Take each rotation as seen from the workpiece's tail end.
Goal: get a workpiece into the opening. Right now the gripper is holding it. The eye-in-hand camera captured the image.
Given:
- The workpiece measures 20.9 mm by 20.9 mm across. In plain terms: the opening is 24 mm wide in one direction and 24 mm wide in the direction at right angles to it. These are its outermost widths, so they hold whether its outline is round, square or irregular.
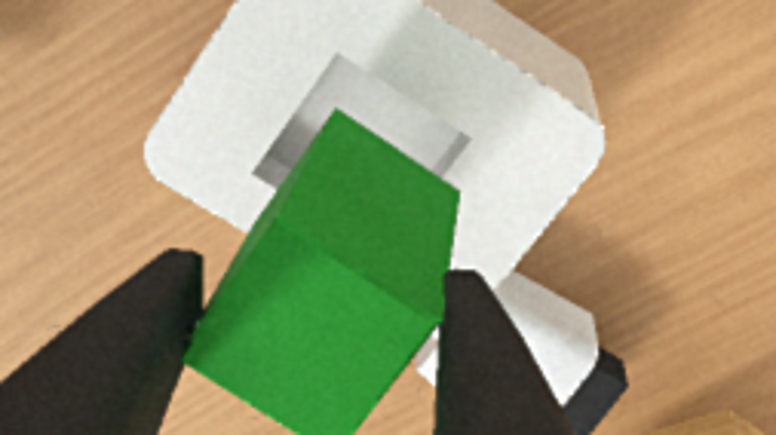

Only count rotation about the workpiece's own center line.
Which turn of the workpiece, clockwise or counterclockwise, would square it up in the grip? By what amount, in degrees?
Counterclockwise, 30°

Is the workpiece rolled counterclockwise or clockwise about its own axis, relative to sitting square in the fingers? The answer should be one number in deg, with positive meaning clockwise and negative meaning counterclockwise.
+30
